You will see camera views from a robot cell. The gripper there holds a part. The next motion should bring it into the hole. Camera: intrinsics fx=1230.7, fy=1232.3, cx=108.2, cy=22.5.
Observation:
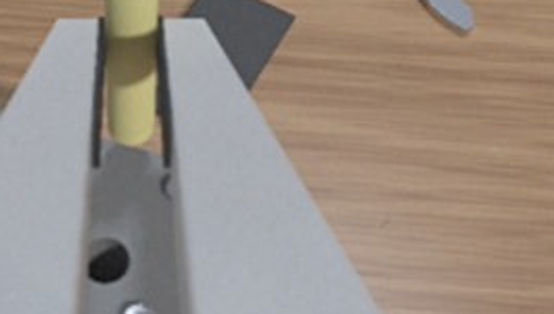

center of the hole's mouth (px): [105, 260]
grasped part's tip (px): [130, 125]
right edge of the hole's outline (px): [130, 258]
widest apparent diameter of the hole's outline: 50 px
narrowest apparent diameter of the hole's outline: 46 px
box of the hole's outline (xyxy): [80, 237, 130, 284]
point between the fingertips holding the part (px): [130, 35]
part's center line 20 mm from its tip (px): [130, 51]
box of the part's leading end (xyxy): [107, 105, 154, 145]
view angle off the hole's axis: 22°
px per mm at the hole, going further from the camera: 6.0
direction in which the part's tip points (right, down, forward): [0.01, 0.61, 0.79]
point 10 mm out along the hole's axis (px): [102, 234]

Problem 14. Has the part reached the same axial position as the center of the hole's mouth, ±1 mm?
no
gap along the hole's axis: 8 mm
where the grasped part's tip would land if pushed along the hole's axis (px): [132, 149]

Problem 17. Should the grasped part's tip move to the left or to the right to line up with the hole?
left

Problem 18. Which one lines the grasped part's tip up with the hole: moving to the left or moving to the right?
left

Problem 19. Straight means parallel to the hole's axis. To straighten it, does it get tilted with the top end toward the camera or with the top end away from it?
Top toward

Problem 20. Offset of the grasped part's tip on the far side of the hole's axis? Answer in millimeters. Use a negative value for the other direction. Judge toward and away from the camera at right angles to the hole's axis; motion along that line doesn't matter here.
+19

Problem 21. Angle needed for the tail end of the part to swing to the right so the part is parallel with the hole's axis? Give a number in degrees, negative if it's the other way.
-2

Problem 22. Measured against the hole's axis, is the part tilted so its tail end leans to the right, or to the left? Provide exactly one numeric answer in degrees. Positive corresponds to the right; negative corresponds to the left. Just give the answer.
+2
